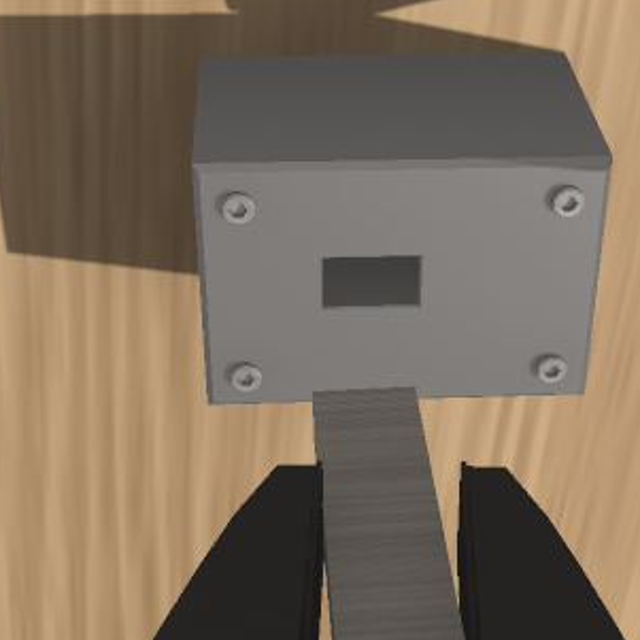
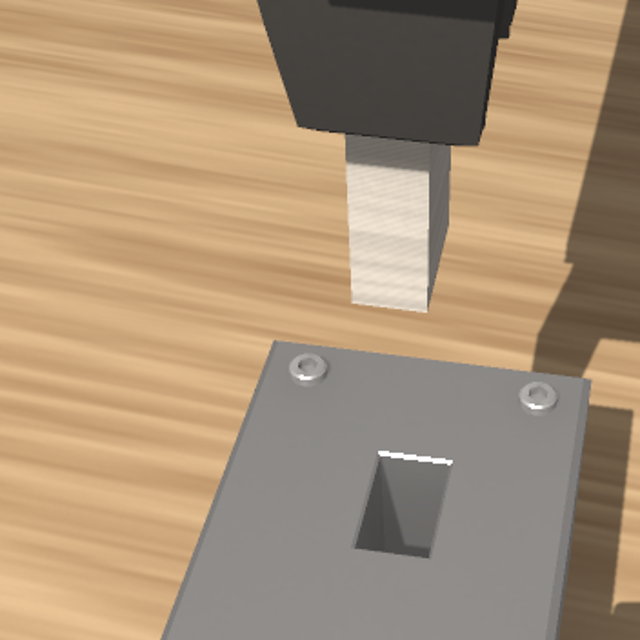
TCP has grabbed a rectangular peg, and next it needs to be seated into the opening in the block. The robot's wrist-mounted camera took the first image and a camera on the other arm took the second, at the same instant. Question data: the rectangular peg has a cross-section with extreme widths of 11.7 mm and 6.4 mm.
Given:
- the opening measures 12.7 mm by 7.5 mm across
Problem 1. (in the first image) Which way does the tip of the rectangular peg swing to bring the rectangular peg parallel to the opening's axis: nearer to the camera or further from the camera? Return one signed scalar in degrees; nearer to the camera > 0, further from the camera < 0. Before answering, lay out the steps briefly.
If it were straight, the rectangular peg would be seen about 36° from end-on
It's seen about 35° from end-on
Its rear end leans 36 - 35 = 1° nearer to the camera, so its tip points further from the camera
Answer: 1
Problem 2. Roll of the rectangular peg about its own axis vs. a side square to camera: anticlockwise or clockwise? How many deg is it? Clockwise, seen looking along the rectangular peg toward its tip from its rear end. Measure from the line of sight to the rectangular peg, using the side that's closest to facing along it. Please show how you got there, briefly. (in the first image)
Across its tip, its midline runs from [313, 414] to [414, 409]
Square to the camera, that would run from [313, 419] to [414, 405]
So it's rolled about 6° clockwise
Answer: Clockwise, 6 degrees
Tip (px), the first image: [363, 412]
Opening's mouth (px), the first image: [371, 282]
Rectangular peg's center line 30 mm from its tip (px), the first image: [388, 585]
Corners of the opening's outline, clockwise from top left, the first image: [322, 259], [420, 257], [418, 306], [322, 308]
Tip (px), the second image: [401, 263]
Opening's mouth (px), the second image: [403, 503]
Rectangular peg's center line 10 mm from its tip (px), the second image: [401, 167]
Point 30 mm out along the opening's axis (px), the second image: [397, 272]
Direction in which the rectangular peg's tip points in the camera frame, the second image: [-0.04, 0.64, 0.77]
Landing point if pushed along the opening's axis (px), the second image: [407, 483]
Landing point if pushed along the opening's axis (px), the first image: [350, 284]
